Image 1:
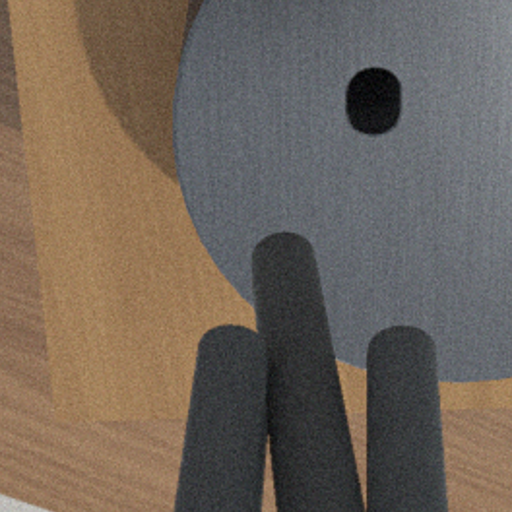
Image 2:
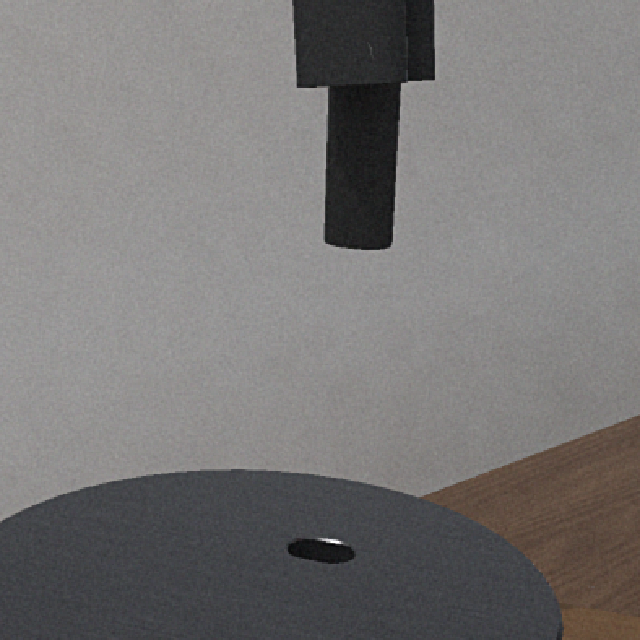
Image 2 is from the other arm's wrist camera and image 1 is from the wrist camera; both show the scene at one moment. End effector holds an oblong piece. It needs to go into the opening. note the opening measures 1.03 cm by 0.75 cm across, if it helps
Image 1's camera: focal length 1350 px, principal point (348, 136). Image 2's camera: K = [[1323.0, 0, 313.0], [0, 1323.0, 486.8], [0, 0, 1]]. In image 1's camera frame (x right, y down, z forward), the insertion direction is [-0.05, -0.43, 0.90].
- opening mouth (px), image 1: (374, 102)
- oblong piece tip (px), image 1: (283, 271)
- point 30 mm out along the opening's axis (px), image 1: (391, 204)
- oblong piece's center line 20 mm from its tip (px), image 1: (299, 376)
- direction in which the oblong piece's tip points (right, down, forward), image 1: [-0.12, -0.43, 0.90]
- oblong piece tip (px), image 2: (358, 242)
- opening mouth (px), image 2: (321, 549)
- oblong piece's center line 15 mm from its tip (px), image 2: (362, 137)
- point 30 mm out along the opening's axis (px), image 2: (331, 355)
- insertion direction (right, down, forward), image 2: [-0.05, 0.92, 0.39]
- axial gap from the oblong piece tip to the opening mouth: 4.34 cm
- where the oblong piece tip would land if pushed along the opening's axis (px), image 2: (341, 515)
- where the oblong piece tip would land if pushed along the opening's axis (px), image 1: (280, 110)
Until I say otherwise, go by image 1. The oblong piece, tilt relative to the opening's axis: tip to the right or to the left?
left
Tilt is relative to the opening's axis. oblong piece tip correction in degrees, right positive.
4
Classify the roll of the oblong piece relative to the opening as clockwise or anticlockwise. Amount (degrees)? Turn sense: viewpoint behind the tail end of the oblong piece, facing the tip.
0°
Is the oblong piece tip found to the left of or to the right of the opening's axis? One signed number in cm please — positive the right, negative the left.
-1.32
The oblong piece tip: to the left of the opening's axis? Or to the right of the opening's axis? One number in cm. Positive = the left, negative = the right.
1.32
